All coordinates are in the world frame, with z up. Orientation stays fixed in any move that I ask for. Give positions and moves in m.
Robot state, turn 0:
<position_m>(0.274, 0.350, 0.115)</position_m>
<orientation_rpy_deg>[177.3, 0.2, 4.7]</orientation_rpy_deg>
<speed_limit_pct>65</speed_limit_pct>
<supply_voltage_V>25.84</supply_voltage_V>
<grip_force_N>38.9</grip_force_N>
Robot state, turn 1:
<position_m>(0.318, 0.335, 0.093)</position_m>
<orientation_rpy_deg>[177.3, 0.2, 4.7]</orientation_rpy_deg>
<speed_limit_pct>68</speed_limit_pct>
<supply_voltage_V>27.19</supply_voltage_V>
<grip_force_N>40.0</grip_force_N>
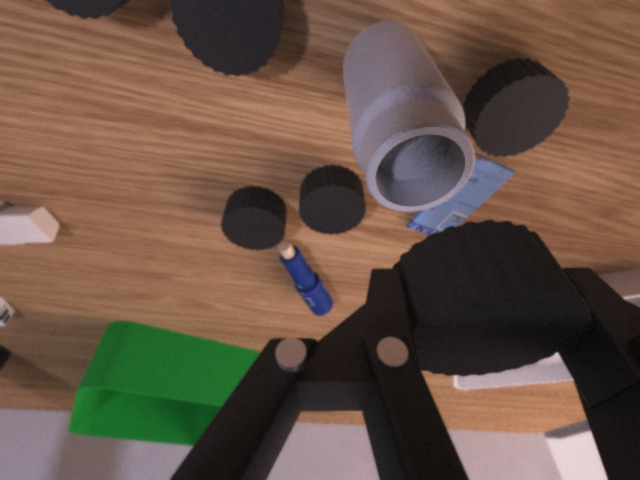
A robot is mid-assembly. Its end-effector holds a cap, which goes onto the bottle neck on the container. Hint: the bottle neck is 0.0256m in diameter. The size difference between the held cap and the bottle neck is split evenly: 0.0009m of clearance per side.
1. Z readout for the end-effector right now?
0.093

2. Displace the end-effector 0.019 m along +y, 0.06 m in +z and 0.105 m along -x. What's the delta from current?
(-0.105, 0.019, 0.060)
